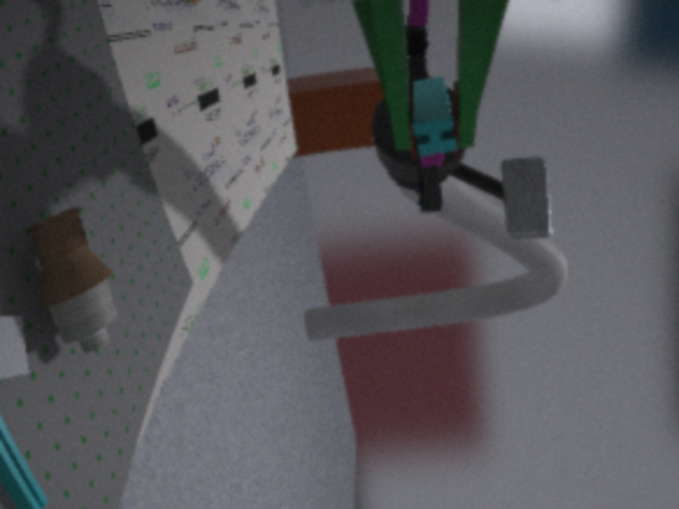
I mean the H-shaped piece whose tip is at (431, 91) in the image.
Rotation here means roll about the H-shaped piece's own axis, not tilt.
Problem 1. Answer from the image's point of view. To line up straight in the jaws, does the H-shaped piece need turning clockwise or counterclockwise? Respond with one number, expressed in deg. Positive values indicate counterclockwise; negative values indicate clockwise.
-10
